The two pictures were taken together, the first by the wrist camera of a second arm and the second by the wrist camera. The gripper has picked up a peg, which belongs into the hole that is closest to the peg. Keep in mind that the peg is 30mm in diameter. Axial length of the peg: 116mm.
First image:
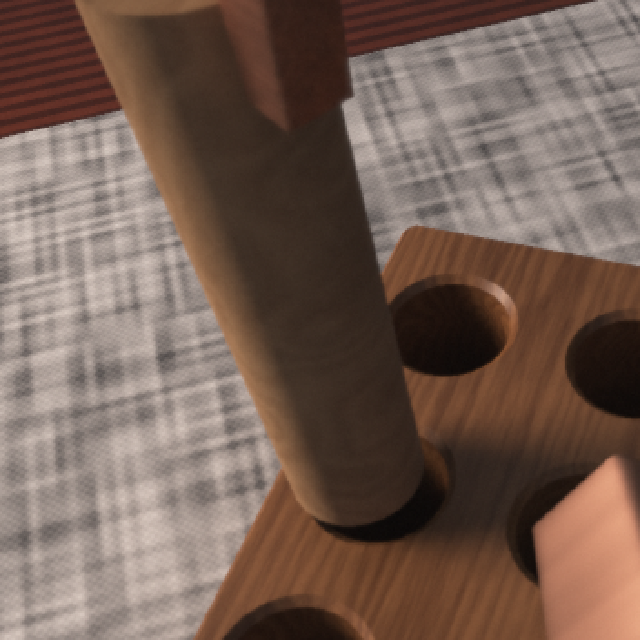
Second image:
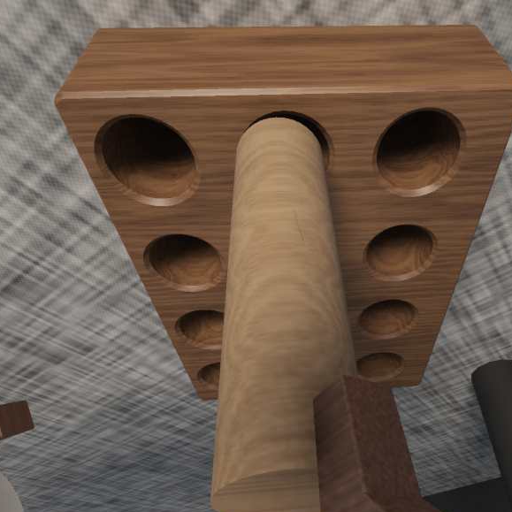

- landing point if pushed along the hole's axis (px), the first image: (362, 483)
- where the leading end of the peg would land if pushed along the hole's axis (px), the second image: (279, 151)
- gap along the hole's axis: 6.3 mm
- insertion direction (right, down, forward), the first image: [0.05, 0.55, 0.83]
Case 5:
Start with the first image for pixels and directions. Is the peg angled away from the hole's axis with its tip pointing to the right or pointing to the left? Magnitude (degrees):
right, 1°
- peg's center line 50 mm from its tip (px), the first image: (305, 312)
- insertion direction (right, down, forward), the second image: [-0.09, -0.81, 0.59]
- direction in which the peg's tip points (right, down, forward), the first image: [0.07, 0.57, 0.82]
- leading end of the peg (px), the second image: (280, 161)
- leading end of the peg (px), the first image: (357, 468)
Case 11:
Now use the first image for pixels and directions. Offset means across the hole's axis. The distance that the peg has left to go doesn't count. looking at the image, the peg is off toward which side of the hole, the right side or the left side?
the left side
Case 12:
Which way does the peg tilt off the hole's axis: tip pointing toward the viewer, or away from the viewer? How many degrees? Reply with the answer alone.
toward, 1°
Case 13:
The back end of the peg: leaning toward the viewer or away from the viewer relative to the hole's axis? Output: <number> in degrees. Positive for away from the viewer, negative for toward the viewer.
1
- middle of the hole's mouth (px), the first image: (380, 478)
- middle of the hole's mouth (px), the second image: (287, 160)
